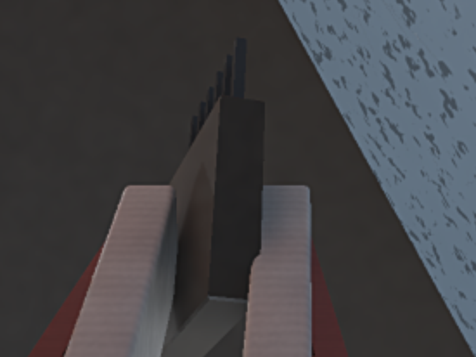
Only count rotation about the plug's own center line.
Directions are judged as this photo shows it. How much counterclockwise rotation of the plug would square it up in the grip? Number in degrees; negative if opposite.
+19
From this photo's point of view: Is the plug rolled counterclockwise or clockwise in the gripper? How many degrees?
Clockwise, 19 degrees
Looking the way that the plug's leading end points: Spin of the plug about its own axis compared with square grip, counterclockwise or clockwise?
Clockwise
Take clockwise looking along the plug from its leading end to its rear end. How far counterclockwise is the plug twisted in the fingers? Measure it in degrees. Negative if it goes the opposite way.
+19
